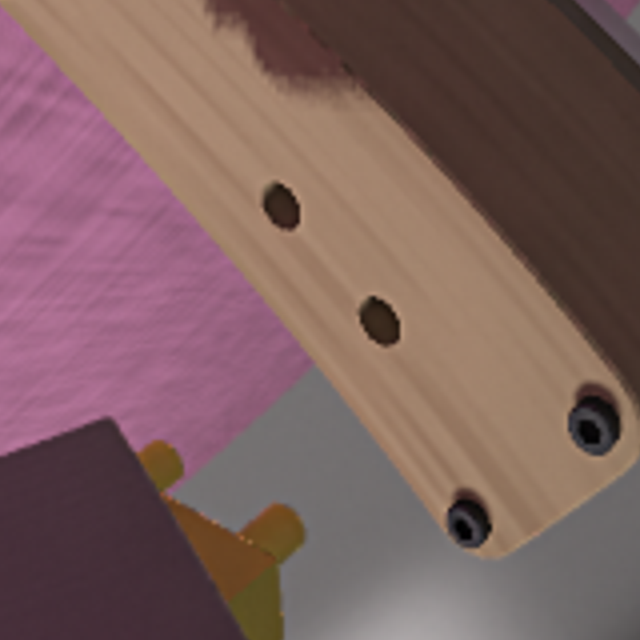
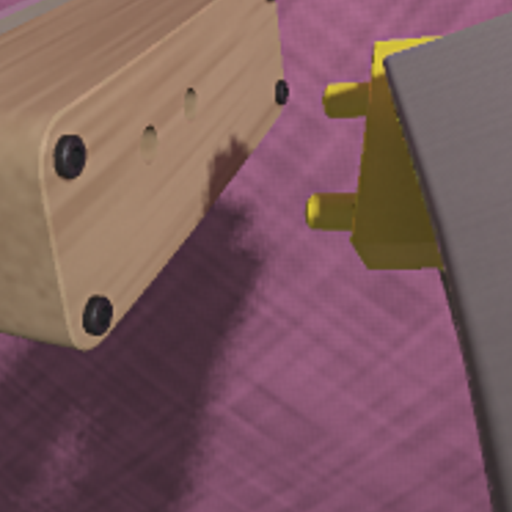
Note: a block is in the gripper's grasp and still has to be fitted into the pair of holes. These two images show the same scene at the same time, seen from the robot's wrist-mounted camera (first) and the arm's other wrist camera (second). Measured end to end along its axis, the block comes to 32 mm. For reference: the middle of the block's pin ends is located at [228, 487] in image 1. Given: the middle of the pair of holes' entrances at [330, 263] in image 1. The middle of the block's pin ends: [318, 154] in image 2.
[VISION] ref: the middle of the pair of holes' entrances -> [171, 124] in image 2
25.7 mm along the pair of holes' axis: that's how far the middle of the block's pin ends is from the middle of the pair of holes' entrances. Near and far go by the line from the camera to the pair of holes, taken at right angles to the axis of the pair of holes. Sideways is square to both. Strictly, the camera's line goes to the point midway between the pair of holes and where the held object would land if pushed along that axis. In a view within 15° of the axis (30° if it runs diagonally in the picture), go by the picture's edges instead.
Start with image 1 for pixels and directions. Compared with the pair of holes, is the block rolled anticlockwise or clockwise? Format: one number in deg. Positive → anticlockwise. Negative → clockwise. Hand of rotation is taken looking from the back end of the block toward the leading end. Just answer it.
39.1
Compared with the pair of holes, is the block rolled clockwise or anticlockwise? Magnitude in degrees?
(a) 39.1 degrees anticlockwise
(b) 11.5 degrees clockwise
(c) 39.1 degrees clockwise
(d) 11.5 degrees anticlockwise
a
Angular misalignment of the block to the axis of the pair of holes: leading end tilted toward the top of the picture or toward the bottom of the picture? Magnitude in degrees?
up, 2.2 degrees
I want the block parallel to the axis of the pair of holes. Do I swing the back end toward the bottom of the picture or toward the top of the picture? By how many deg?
up, 2.2 degrees
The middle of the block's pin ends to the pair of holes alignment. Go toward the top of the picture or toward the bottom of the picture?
up
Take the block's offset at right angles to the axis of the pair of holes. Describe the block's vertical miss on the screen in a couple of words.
Too far down
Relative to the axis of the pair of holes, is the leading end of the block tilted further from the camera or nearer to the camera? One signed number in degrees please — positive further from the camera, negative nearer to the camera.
-1.7
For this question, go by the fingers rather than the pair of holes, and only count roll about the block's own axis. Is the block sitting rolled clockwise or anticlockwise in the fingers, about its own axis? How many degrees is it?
anticlockwise, 10.1 degrees
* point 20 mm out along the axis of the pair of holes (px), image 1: [200, 359]
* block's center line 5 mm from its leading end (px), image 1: [190, 518]
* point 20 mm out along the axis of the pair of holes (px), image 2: [298, 126]
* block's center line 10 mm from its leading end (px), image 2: [393, 152]
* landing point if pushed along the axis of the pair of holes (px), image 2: [139, 149]
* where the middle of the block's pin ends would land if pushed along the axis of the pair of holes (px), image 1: [396, 349]
